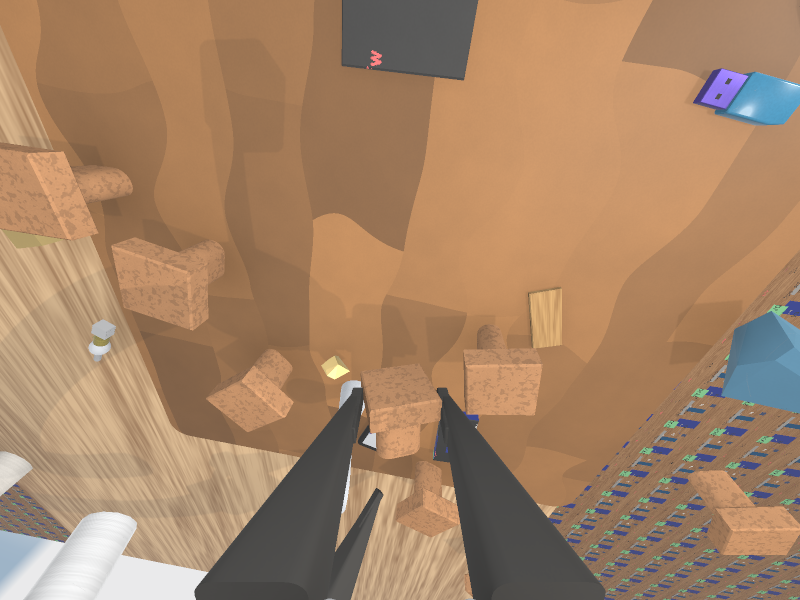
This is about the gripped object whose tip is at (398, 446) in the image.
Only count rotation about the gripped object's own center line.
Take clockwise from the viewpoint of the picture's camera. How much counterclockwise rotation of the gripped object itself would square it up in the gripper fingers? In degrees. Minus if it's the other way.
-14.2

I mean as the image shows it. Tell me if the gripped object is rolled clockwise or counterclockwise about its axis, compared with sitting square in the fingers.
counterclockwise

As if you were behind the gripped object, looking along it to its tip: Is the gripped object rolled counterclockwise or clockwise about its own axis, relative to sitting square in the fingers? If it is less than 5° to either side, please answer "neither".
counterclockwise

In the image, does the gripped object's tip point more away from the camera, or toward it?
away
